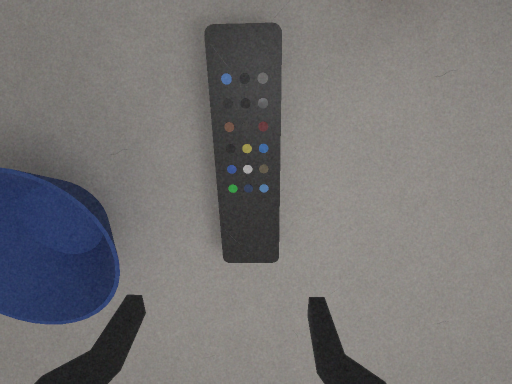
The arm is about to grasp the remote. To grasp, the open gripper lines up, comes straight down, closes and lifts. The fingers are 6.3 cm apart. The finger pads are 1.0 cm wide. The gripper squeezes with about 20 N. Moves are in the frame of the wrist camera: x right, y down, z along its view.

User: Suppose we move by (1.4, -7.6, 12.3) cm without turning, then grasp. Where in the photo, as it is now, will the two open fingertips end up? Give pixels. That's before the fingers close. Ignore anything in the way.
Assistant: (218, 150) and (298, 150)

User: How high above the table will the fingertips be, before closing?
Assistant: 0.3 cm

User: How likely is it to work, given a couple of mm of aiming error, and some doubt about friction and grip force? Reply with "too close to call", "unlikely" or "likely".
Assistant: too close to call
